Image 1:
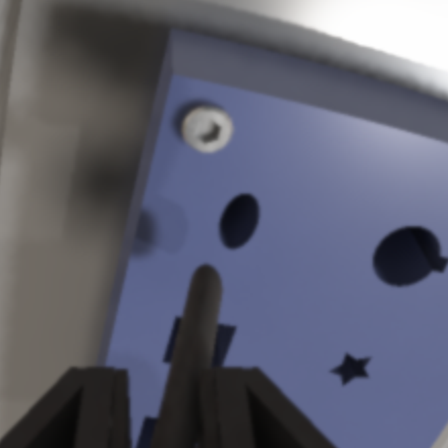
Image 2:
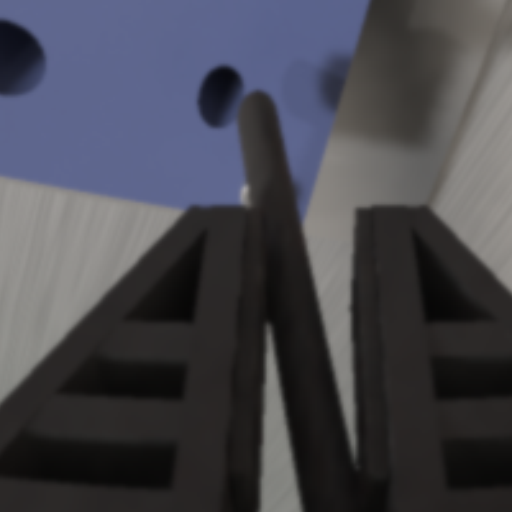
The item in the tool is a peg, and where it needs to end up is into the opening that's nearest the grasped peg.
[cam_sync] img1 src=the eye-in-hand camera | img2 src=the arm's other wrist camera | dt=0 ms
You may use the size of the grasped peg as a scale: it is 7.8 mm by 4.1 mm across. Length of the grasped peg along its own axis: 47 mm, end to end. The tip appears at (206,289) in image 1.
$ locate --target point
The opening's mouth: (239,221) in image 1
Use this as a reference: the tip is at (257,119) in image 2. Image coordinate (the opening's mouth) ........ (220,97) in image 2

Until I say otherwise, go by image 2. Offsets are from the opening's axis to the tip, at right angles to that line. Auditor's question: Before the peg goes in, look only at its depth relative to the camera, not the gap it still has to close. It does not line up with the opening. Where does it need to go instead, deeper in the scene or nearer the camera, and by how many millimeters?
Deeper in the scene, 4.7 mm

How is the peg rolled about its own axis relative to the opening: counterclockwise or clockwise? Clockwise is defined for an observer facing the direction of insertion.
Counterclockwise

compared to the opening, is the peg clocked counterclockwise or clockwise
counterclockwise

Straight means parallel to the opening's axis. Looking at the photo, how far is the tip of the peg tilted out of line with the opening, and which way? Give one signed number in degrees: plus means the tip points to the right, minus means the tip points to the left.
-9.5°
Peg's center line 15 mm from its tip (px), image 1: (190,367)
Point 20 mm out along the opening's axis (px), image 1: (255,316)
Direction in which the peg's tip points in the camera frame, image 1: [0.16, -0.54, 0.83]
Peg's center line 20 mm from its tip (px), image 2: (285,270)
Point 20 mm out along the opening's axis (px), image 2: (203,222)
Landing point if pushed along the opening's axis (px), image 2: (261,66)
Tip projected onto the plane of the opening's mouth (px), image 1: (202,247)

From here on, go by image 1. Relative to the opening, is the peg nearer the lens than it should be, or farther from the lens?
Farther

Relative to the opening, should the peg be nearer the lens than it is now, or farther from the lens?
Nearer

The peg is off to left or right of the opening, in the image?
Left

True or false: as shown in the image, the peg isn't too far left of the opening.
False

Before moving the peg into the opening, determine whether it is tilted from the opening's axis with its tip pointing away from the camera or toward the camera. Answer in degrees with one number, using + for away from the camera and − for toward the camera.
+3.6

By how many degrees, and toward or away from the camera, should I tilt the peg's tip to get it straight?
3.6 degrees, toward the camera.

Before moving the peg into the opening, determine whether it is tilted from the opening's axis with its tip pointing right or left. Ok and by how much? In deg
Right, 8.8 degrees
